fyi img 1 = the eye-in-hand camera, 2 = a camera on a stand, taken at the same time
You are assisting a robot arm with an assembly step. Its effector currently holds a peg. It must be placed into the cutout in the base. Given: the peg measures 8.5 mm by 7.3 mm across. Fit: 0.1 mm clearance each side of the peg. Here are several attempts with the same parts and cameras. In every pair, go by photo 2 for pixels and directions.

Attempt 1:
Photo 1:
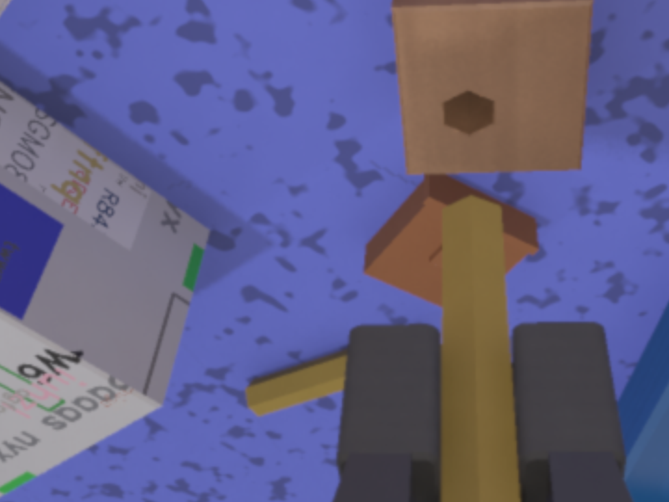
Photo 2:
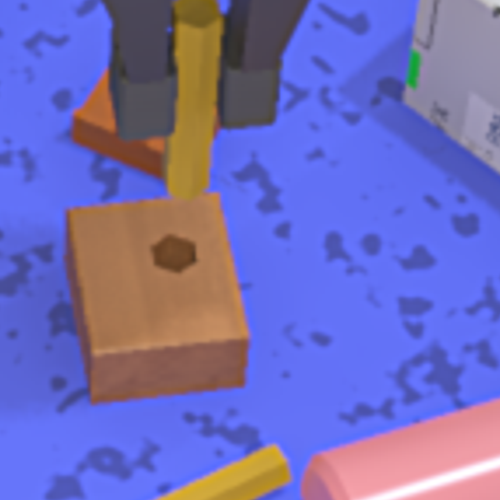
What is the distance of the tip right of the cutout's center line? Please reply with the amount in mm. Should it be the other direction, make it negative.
1

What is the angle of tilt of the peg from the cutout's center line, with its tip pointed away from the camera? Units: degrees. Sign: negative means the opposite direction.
0

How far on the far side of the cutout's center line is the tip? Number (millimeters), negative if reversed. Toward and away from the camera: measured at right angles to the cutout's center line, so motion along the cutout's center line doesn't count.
-6

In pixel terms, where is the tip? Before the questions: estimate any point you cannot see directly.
[185, 181]

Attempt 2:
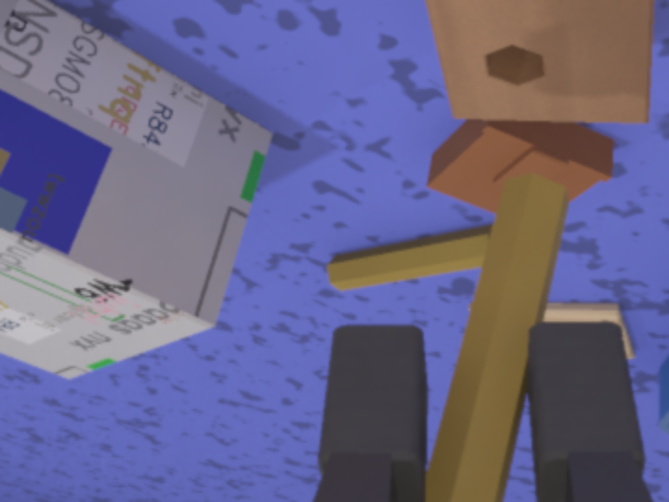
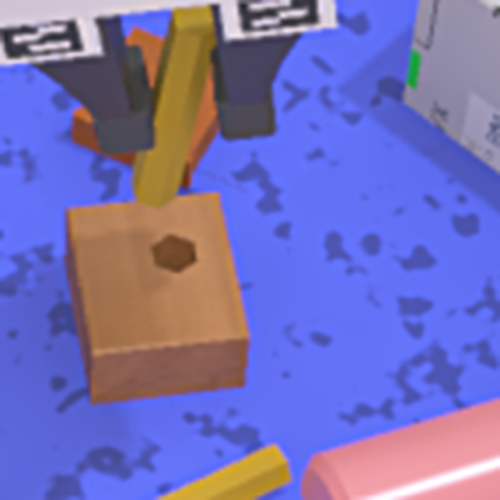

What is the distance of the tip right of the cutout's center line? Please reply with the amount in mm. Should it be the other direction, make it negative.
-4

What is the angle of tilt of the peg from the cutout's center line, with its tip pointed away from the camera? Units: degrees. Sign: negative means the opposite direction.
-2

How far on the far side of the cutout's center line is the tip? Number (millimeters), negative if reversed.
-2

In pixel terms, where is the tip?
[153, 190]
